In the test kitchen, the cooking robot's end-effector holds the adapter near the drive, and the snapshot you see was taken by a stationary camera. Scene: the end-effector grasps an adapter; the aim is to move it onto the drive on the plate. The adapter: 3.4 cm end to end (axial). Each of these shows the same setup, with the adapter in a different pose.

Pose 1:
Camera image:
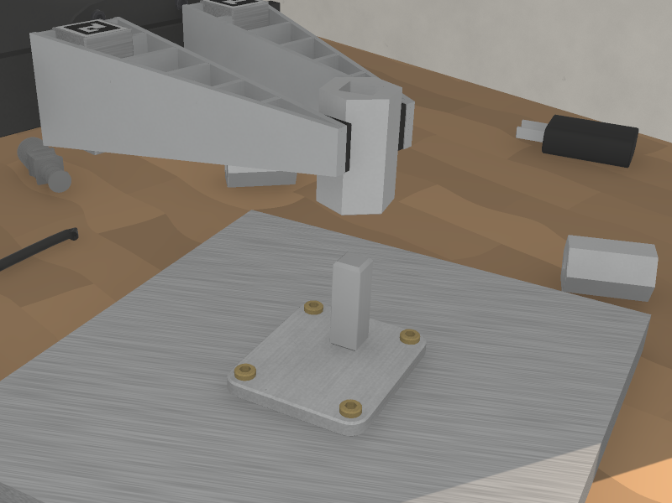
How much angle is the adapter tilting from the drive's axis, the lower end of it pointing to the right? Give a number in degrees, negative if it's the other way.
0
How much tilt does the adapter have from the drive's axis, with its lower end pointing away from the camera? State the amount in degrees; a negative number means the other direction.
0
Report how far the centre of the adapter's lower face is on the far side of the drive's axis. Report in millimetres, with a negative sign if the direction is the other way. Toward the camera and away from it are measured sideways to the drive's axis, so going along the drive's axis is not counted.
-3
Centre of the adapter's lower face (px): [355, 200]
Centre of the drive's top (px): [353, 259]
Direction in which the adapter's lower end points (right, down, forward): [-0.04, 0.88, 0.47]

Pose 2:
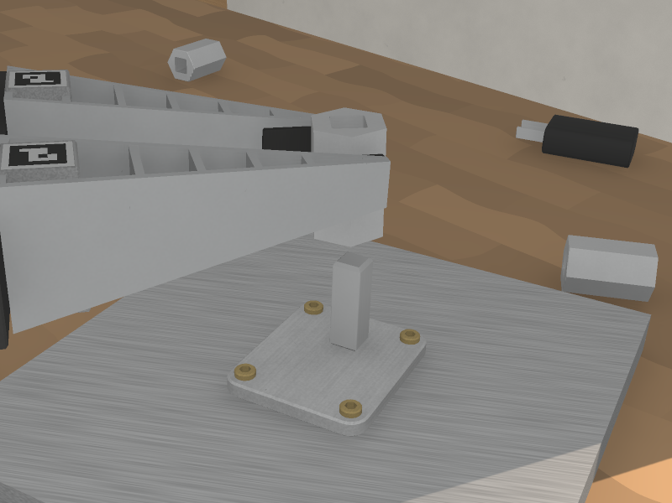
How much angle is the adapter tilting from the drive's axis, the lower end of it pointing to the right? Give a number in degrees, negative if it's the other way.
2
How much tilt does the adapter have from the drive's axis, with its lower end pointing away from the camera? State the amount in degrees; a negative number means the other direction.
1
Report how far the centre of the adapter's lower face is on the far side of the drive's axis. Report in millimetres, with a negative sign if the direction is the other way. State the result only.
-3
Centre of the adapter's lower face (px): [346, 229]
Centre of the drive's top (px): [353, 259]
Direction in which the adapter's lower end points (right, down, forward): [-0.01, 0.87, 0.48]

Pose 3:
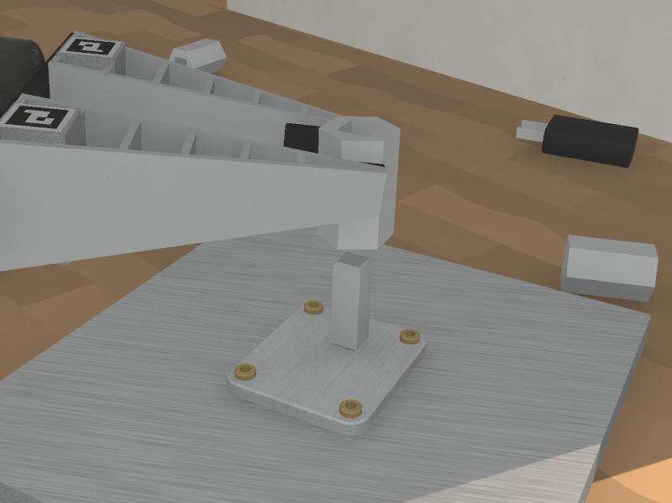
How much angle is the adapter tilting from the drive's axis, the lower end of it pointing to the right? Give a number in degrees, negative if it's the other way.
0
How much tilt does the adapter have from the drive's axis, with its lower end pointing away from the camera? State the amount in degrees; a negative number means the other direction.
0
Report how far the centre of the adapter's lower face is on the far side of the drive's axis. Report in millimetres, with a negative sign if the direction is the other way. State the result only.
0
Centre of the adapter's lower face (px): [355, 234]
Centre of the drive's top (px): [353, 259]
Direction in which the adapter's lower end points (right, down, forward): [-0.03, 0.88, 0.47]

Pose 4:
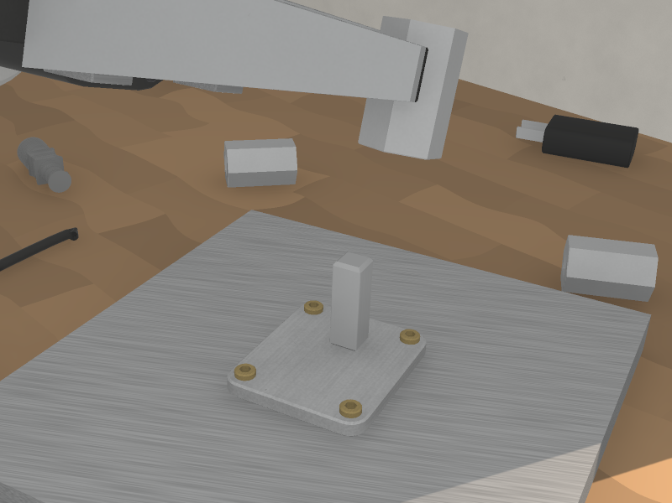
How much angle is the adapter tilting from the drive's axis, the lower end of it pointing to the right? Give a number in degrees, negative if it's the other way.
-8
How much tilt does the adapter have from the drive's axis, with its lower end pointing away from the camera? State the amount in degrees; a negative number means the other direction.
-16
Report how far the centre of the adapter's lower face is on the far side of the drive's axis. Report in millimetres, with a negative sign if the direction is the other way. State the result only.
-14
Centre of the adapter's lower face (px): [399, 151]
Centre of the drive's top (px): [353, 259]
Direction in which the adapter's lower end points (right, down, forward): [-0.19, 0.96, 0.22]
